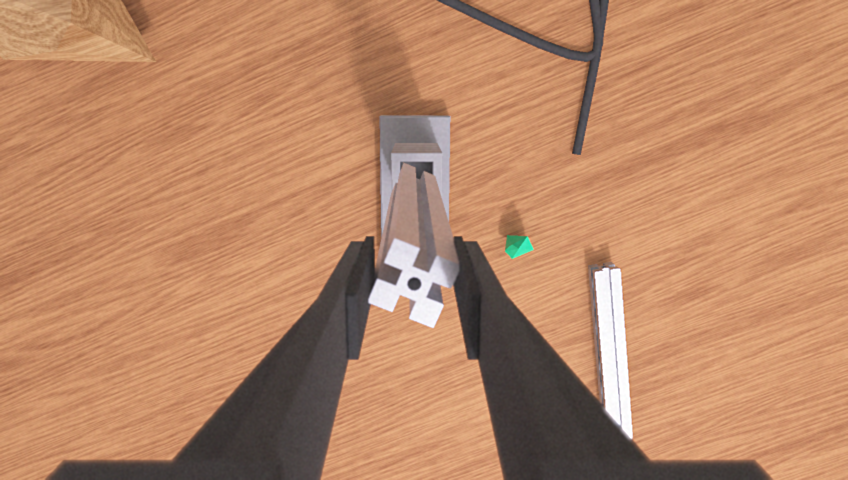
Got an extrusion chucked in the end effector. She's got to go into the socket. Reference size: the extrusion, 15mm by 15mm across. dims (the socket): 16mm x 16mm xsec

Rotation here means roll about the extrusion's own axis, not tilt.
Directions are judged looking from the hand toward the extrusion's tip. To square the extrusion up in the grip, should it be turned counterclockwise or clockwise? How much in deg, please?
counterclockwise, 23°
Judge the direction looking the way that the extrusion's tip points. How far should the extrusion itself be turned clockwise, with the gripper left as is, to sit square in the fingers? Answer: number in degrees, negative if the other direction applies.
-23
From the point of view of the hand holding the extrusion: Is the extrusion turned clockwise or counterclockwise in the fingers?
clockwise
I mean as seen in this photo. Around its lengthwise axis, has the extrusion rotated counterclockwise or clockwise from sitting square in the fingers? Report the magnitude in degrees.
clockwise, 23°
